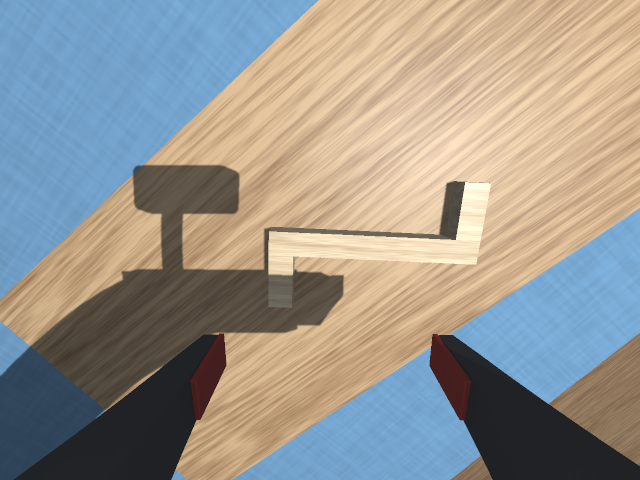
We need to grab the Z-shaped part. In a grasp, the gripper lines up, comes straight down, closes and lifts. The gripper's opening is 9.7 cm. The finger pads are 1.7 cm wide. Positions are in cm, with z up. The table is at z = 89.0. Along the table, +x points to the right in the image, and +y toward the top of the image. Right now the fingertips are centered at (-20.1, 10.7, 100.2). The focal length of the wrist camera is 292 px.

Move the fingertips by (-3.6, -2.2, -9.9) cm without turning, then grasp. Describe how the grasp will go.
It's held firmly, and lifts cleanly.

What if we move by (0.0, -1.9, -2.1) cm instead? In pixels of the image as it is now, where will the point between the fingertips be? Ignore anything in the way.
(326, 356)

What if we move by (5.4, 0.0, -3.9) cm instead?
(415, 309)

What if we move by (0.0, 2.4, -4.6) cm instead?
(326, 269)

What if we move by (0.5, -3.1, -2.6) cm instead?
(335, 369)

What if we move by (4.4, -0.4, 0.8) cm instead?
(426, 366)

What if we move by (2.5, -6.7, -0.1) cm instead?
(373, 459)

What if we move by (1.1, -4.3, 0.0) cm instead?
(349, 424)
